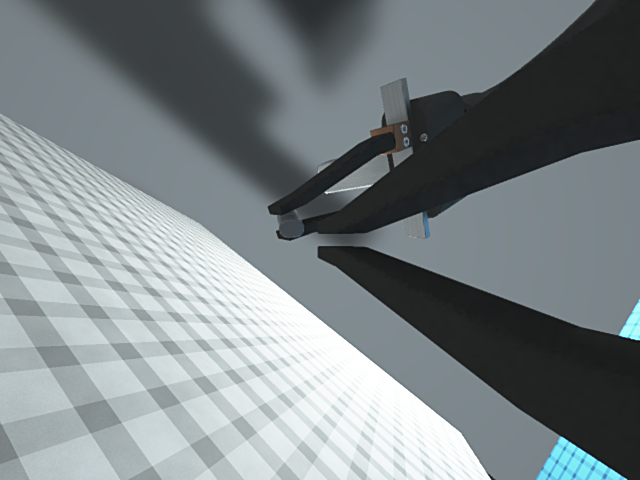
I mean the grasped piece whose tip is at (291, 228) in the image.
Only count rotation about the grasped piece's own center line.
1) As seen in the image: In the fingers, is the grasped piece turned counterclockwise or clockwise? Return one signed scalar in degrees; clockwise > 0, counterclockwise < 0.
15.1
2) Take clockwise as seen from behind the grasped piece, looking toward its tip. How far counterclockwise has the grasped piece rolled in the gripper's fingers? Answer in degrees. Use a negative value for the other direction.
15.1
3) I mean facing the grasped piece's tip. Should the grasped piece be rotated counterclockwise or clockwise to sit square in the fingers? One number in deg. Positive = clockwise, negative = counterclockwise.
-15.1
